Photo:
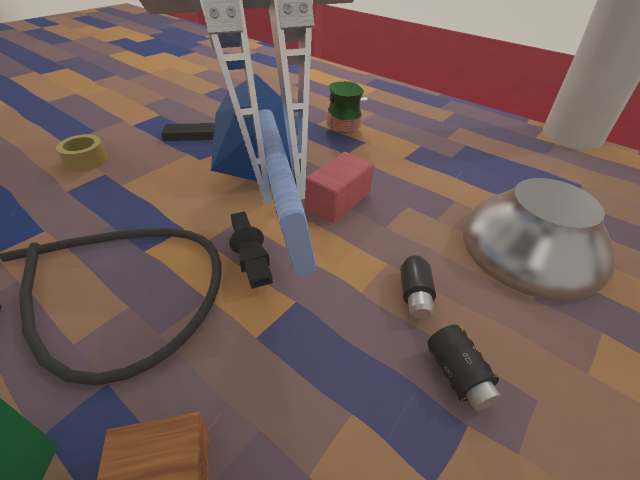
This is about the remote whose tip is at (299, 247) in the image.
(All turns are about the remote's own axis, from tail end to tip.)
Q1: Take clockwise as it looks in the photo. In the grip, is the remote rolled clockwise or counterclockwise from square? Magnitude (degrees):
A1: Counterclockwise, 8°
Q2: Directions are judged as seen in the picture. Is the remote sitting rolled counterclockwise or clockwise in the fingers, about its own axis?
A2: Counterclockwise
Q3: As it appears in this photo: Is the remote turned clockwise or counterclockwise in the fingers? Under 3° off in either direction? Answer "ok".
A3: Counterclockwise
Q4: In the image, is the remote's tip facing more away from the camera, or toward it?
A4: Toward
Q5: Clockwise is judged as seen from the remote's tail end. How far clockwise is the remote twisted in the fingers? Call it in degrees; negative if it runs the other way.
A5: +8
